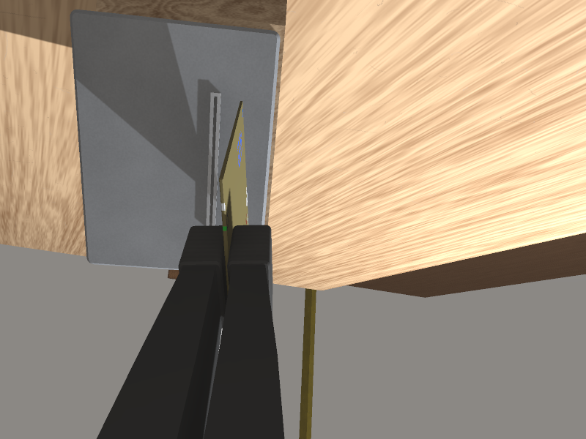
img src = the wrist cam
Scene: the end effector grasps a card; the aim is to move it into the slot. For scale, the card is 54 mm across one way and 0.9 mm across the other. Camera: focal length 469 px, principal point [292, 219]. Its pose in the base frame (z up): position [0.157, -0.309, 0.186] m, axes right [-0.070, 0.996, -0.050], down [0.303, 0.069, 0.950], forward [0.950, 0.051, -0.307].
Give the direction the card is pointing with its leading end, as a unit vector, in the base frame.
[0.74, -0.03, -0.68]

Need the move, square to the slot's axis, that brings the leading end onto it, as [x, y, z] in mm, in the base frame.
[-0.2, -13.0, 0.2]

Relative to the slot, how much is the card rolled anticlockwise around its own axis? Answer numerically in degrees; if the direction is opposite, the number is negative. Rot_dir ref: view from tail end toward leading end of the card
6

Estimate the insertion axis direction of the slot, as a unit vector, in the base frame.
[0.77, -0.02, -0.64]

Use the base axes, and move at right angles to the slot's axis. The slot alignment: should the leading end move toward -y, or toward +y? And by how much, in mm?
-y, 13.0 mm

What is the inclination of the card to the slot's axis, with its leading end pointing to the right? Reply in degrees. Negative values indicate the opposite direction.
-1

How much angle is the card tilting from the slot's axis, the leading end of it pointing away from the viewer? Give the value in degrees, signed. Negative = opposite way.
-3

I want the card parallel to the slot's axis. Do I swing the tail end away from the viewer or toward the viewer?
toward

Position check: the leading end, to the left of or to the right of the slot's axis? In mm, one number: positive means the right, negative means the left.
12.6

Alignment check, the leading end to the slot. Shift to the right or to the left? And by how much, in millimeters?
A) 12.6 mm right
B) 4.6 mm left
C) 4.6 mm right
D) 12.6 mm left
D

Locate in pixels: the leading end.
[244, 169]

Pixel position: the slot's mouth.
[213, 164]

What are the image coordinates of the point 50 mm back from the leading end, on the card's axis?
[237, 222]

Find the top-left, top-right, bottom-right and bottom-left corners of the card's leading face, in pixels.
[240, 104], [242, 104], [248, 226], [246, 226]

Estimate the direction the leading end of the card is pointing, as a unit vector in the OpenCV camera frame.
[-0.05, -0.42, 0.91]

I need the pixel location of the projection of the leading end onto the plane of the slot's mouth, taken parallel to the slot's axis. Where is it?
[245, 166]
